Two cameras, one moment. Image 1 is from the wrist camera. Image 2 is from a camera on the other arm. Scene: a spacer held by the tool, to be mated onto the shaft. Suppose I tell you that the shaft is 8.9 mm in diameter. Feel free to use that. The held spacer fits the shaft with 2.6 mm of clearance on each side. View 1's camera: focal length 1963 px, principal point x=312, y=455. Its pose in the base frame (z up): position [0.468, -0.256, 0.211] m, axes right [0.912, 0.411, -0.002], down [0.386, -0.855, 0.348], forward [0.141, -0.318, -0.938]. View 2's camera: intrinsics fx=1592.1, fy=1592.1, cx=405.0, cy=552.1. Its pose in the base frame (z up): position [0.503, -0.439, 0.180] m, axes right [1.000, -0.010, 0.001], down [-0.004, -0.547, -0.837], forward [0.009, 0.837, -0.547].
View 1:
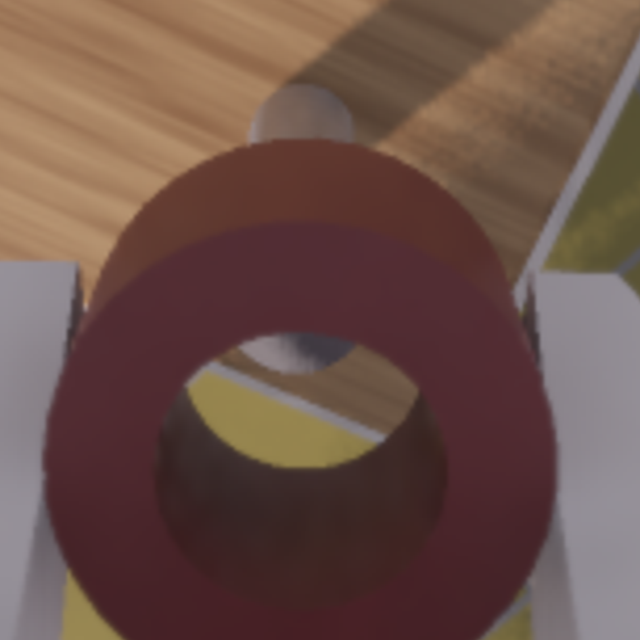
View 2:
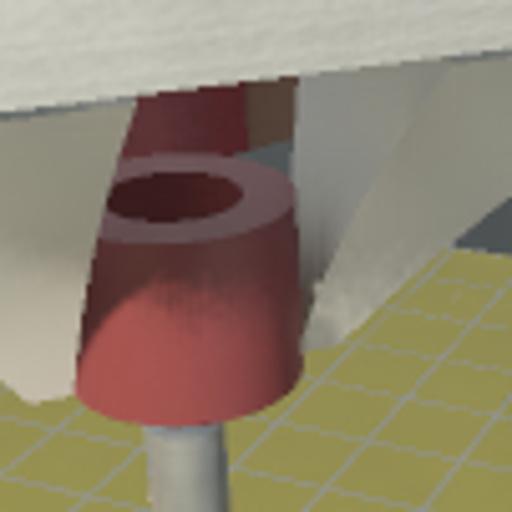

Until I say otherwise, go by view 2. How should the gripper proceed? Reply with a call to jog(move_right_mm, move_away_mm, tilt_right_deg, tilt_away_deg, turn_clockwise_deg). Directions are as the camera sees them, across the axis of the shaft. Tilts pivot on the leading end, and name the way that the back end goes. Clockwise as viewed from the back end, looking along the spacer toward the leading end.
jog(-0.7, 1.0, 0, 0, 0)
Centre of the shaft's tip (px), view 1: x=296, y=302
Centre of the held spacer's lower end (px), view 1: x=303, y=352
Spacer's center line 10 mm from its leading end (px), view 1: x=302, y=409
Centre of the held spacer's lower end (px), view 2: x=186, y=372
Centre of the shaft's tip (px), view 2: x=183, y=419
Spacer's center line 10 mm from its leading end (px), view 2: x=179, y=285
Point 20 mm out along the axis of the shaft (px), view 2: x=169, y=246
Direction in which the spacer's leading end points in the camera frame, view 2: [0.00, 0.84, 0.55]
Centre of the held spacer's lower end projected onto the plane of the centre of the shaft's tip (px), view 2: x=191, y=423
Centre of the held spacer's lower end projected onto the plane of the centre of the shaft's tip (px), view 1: x=304, y=321
